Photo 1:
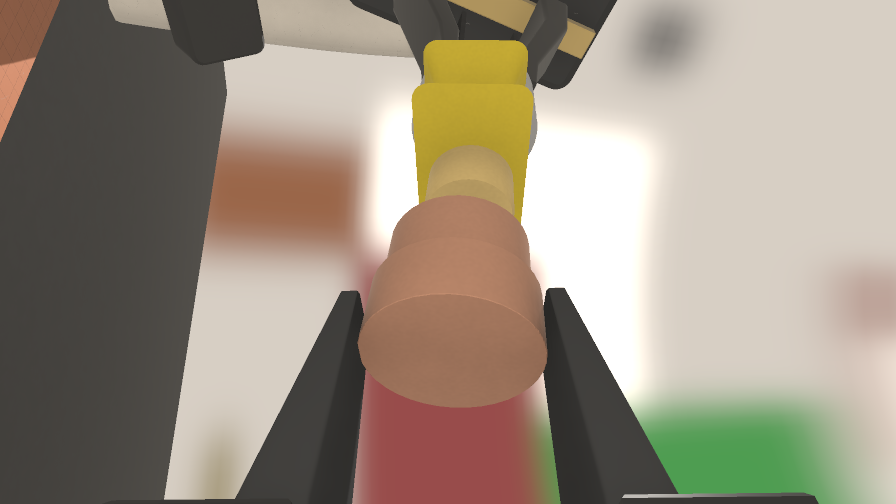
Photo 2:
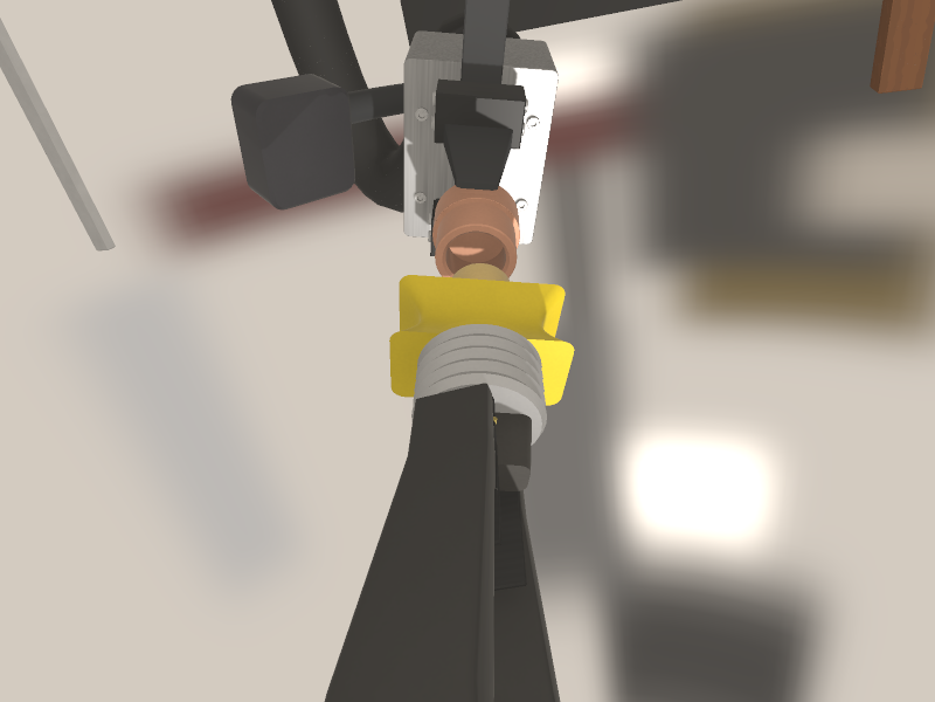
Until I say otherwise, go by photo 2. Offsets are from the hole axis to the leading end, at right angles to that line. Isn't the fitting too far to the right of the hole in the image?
Yes
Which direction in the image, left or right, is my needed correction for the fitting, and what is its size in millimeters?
Left, 1.3 mm
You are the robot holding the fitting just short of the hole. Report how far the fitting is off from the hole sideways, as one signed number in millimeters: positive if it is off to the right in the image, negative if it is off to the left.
+1.3 mm
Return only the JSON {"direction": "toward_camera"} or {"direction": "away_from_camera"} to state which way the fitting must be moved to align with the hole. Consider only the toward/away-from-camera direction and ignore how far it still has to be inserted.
{"direction": "toward_camera"}
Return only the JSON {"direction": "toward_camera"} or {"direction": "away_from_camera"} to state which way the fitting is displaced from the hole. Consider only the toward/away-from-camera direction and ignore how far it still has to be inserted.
{"direction": "away_from_camera"}
